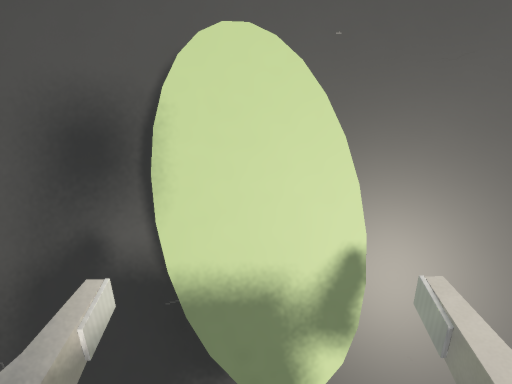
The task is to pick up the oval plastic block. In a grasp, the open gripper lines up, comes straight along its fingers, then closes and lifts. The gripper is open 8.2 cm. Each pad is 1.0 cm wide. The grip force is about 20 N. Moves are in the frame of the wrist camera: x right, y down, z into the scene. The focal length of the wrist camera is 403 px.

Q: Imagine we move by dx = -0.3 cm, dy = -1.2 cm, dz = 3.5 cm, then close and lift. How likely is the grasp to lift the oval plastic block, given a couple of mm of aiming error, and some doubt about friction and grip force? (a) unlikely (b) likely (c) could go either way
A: c
